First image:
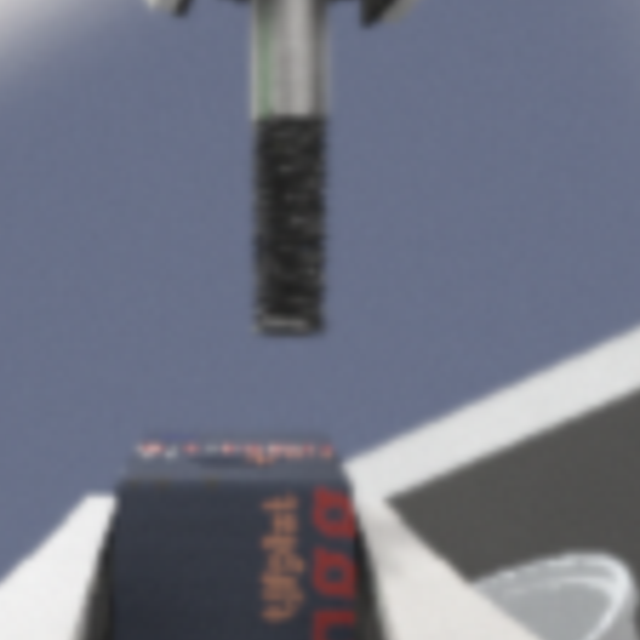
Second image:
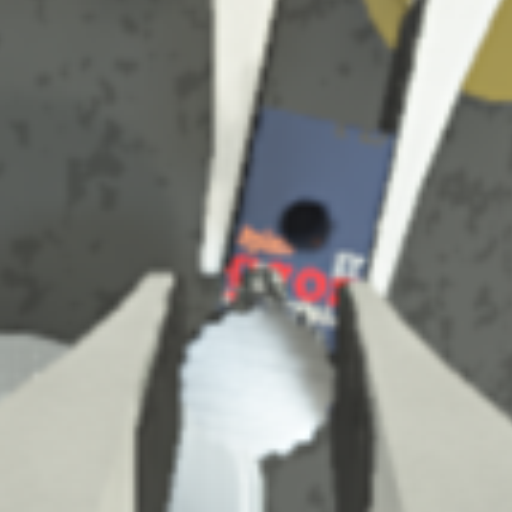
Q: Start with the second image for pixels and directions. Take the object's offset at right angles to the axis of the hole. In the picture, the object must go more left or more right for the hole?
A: More right
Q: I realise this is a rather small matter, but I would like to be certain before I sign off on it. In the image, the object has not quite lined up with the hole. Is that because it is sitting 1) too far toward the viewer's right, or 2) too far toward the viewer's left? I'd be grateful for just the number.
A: 2
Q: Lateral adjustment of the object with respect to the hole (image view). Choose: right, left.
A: Right
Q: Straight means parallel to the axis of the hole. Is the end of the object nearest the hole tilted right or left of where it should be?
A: right
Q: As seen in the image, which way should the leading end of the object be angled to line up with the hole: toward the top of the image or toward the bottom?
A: bottom
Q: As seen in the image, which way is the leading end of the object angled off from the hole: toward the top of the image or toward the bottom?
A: top
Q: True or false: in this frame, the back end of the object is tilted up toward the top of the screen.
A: False
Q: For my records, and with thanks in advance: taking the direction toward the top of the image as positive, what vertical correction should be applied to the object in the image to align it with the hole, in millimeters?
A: +6.4 mm
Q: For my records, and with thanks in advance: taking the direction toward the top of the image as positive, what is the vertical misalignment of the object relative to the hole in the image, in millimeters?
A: -6.4 mm
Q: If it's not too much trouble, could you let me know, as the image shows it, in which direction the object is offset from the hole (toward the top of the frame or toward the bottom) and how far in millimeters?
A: Toward the bottom of the frame, 6.4 mm
